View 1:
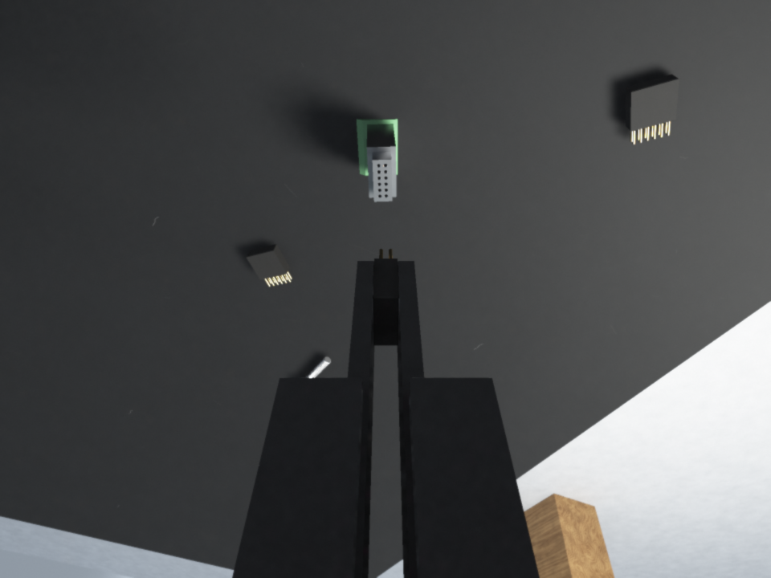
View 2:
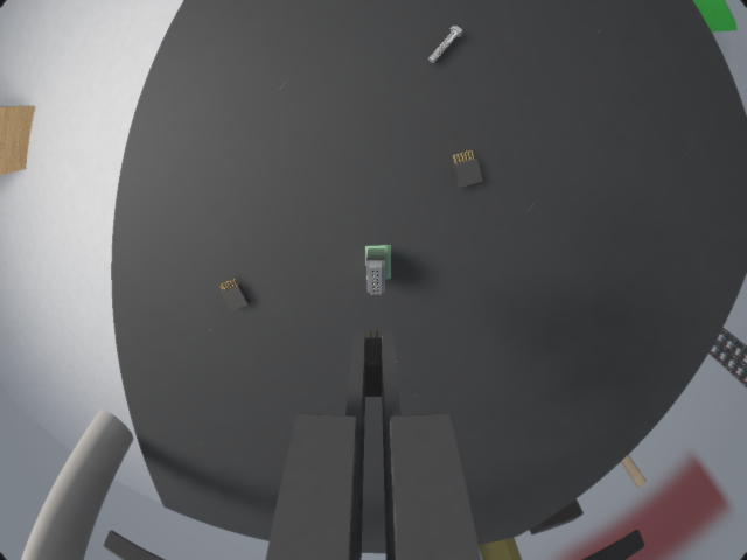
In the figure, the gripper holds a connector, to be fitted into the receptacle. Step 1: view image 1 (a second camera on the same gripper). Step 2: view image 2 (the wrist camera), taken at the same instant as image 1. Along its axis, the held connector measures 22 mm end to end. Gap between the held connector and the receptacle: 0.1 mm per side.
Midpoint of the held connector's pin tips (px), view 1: (385, 269)
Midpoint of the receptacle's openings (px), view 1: (382, 181)
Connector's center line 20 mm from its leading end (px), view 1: (385, 316)
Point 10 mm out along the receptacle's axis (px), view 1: (383, 193)
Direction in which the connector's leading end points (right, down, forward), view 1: [0.00, -0.63, 0.78]
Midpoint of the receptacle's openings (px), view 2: (375, 281)
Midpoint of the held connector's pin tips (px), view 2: (373, 344)
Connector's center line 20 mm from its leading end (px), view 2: (373, 377)
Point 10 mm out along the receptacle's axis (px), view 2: (375, 289)
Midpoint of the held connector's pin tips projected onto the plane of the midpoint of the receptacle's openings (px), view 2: (376, 284)
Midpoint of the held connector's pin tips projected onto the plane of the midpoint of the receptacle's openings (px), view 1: (381, 176)
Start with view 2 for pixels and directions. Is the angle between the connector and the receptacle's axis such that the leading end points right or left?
Left
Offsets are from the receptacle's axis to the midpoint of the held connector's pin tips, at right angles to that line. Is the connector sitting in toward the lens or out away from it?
out
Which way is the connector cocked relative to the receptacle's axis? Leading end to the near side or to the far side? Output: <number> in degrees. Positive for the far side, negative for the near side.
-1
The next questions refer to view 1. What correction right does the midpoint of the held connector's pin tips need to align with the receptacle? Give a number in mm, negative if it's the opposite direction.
0.4
